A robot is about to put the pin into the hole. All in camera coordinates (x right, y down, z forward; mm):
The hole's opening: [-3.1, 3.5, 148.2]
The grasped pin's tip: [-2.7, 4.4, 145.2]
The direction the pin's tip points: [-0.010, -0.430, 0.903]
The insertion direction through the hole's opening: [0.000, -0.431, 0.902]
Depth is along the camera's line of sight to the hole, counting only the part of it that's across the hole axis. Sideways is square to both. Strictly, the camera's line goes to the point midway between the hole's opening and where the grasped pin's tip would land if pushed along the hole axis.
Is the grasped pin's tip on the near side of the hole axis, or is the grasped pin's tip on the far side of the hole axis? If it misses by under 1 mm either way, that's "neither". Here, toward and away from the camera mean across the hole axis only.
neither
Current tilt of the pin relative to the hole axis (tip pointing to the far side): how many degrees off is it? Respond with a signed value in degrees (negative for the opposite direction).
0.0
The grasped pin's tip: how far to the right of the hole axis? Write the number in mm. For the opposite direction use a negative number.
0
